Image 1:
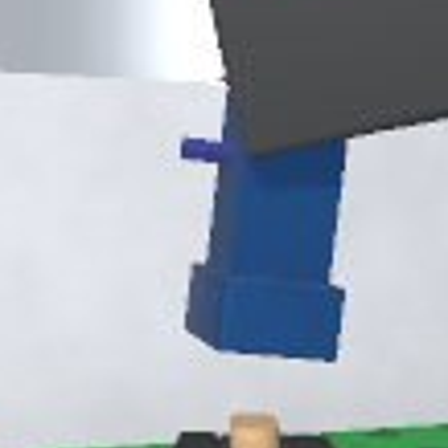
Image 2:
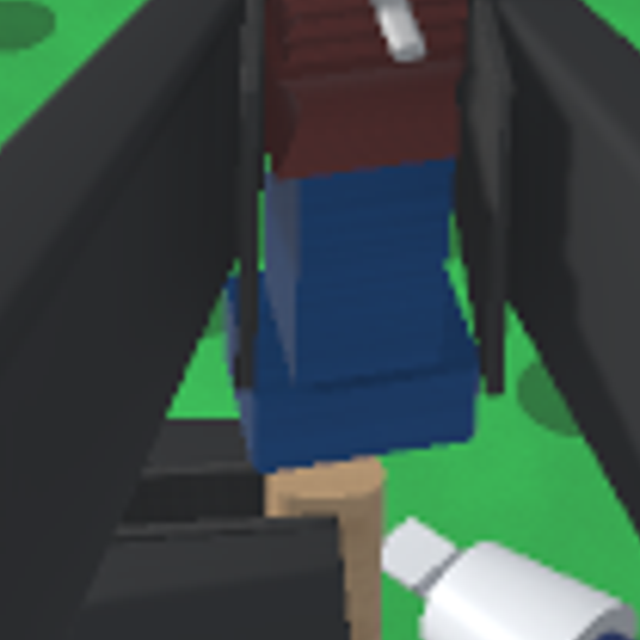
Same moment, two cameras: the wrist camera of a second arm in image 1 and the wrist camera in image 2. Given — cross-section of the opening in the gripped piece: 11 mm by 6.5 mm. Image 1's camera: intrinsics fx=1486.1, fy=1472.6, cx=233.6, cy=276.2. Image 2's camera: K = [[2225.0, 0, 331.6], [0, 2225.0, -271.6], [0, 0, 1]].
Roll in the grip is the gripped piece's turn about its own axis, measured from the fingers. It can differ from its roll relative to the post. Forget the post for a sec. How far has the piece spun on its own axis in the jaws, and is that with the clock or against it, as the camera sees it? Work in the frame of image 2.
13 degrees against the clock

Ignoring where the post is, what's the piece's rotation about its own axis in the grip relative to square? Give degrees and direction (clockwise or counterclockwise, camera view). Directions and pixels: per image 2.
13° counterclockwise

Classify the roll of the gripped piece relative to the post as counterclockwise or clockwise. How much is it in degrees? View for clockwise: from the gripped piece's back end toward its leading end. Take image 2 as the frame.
Counterclockwise, 13°

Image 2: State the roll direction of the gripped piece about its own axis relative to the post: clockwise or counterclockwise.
Counterclockwise

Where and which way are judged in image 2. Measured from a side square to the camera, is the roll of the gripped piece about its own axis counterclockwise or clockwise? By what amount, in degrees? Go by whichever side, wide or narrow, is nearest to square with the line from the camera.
Counterclockwise, 15°

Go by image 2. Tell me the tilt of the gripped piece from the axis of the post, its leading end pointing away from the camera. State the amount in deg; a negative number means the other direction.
5

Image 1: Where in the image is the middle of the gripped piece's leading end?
[257, 345]

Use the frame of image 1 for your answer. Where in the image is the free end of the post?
[254, 421]

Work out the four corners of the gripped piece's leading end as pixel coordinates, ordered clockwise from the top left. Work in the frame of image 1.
[182, 329], [293, 340], [338, 362], [215, 351]

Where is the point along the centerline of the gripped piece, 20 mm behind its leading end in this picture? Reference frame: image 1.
[277, 180]

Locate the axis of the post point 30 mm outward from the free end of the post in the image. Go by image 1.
[261, 170]

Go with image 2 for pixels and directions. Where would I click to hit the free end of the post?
[325, 472]

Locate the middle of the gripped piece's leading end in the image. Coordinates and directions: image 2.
[347, 394]

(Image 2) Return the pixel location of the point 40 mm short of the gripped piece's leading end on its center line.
[363, 20]

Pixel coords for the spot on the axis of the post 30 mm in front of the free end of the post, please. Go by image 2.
[325, 190]

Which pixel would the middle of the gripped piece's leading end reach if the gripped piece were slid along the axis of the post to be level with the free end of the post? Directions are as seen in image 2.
[347, 473]

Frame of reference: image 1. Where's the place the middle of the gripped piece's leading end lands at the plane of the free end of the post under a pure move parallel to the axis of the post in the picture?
[255, 418]

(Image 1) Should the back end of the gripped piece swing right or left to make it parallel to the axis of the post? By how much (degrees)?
Left, 5°

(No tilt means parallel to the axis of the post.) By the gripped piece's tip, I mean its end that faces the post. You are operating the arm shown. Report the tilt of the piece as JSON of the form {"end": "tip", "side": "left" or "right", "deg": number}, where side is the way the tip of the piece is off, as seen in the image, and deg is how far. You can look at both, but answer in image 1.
{"end": "tip", "side": "left", "deg": 5}
